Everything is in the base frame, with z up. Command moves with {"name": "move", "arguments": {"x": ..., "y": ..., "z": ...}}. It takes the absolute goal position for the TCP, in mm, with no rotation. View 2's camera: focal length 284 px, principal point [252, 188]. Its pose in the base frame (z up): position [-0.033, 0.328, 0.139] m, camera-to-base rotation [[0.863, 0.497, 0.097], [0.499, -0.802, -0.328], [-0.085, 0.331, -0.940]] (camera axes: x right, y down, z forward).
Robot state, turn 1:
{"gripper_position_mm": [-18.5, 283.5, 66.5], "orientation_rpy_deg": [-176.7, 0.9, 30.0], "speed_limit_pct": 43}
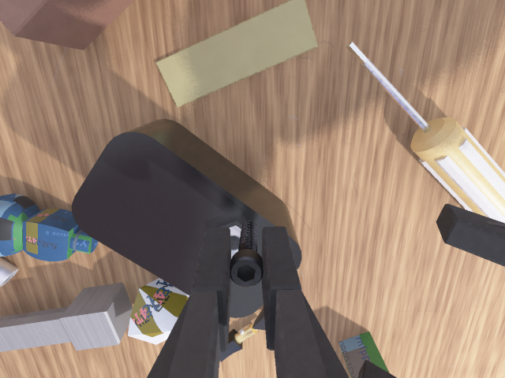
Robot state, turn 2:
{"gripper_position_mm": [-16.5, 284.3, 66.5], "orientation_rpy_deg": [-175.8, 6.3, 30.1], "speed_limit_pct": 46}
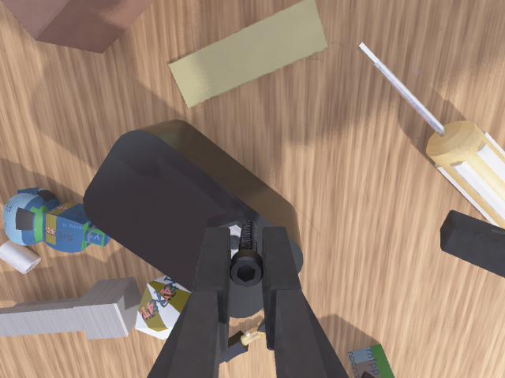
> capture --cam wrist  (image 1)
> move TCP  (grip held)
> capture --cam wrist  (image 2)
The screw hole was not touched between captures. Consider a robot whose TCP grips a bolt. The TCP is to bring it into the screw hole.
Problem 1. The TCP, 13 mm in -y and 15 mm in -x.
{"name": "move", "arguments": {"x": -31.5, "y": 271.3, "z": 66.5}}
